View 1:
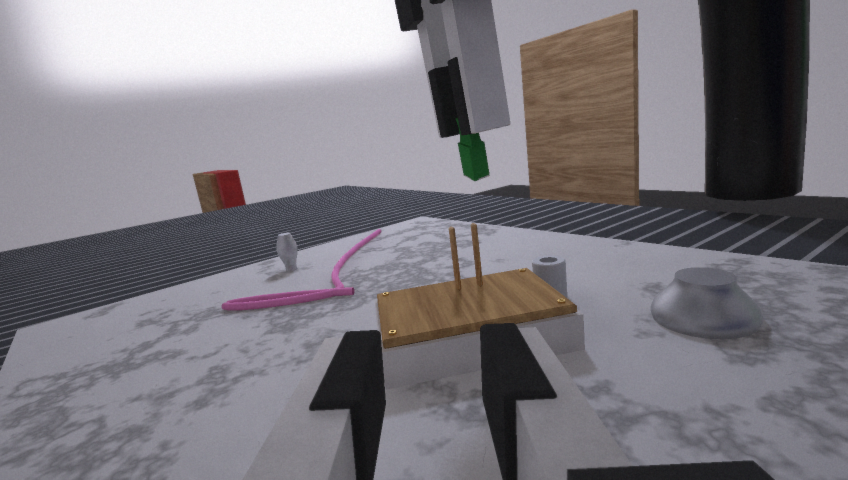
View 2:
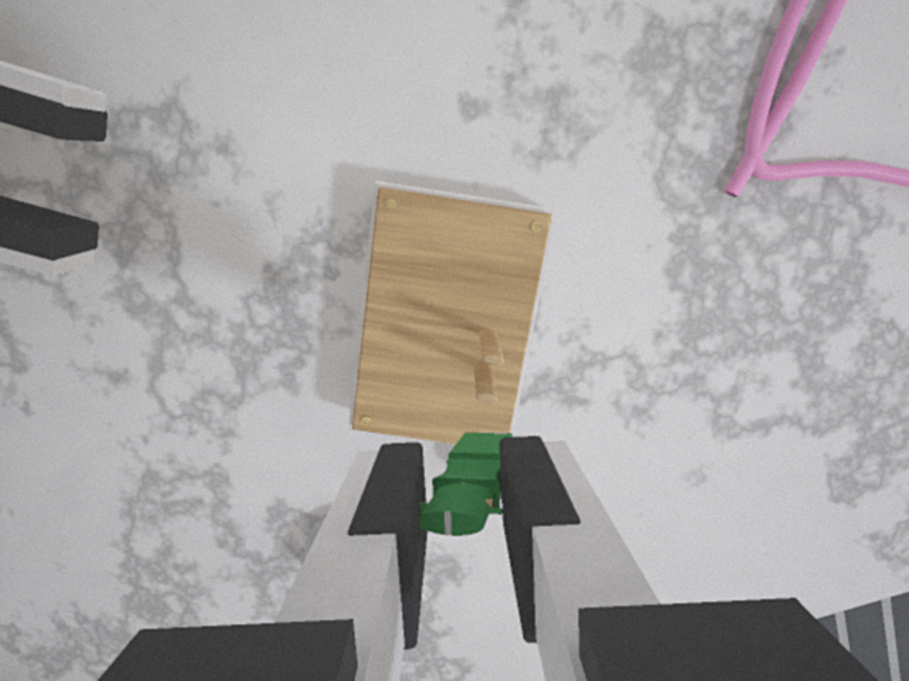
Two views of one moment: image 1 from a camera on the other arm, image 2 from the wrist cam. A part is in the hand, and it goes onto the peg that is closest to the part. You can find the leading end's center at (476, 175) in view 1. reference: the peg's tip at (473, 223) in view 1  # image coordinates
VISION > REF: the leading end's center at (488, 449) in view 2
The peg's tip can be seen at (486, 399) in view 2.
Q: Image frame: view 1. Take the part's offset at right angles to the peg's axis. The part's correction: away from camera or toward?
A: Toward the camera.

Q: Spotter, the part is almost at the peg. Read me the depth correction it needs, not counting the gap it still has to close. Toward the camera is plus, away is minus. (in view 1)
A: +1 mm

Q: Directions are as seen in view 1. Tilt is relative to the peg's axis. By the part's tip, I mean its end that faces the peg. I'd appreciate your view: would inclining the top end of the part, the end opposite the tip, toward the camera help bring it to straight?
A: No

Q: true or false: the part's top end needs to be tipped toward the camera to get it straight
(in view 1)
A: false

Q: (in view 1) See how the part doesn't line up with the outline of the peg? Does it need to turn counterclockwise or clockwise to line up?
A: clockwise

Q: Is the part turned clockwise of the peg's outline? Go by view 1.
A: No.

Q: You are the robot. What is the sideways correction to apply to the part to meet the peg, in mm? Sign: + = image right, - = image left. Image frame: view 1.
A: -4 mm

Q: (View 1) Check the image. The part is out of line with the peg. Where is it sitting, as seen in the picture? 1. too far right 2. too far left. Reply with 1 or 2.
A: 1

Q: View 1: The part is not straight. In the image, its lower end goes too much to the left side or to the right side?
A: right

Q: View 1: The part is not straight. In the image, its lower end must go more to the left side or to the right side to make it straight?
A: left
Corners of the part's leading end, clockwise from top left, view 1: (463, 175), (478, 170), (490, 175), (474, 181)
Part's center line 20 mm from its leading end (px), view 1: (470, 141)
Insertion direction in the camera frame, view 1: [0.13, 0.96, 0.24]
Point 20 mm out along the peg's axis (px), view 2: (490, 423)
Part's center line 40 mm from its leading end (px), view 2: (458, 507)
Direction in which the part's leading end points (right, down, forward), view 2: [0.22, -0.07, 0.97]
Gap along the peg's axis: 27 mm
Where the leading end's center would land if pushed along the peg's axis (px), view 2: (484, 411)
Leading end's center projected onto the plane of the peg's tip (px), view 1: (481, 222)

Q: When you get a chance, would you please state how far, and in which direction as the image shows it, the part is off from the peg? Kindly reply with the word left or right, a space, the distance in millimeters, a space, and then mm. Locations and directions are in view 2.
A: left 1 mm

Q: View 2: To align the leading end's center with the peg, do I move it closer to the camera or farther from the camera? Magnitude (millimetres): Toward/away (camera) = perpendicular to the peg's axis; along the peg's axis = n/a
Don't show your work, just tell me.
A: Closer, 4 mm

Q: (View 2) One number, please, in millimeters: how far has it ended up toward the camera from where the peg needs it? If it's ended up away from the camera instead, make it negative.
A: -4 mm
